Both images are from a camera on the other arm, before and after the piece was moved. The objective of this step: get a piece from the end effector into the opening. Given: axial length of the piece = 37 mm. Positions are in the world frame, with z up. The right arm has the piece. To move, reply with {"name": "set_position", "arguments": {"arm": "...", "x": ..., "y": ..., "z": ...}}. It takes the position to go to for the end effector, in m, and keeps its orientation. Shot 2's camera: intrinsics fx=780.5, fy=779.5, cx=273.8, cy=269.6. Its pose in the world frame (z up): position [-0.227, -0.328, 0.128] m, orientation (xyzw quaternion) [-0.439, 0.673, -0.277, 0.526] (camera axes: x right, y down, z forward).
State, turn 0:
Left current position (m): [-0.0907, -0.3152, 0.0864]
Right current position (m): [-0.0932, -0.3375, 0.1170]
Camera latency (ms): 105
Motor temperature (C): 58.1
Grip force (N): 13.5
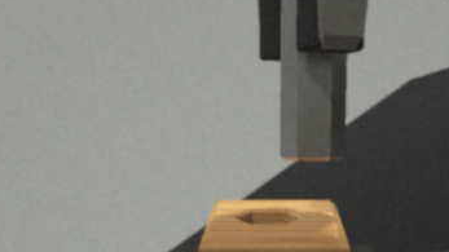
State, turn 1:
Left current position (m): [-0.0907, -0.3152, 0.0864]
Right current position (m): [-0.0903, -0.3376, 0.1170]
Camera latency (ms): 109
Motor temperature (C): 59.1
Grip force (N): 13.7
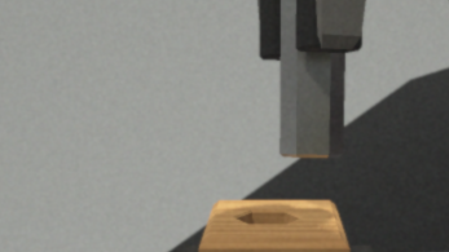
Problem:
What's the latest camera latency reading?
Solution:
109 ms

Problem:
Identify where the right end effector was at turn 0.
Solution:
[-0.0932, -0.3375, 0.1170]
